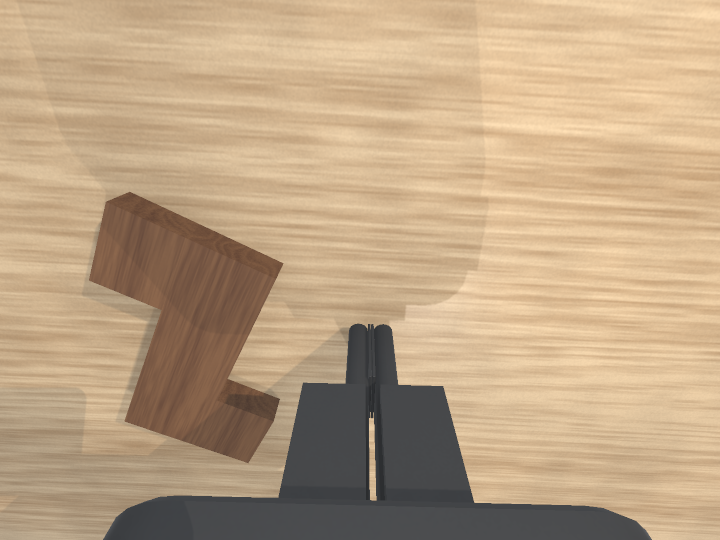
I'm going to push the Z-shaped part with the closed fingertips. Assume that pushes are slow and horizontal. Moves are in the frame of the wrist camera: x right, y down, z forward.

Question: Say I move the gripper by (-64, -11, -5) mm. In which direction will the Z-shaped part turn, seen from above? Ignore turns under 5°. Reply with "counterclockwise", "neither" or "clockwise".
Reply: counterclockwise

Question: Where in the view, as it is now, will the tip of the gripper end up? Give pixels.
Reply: (185, 313)

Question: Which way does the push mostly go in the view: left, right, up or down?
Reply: left
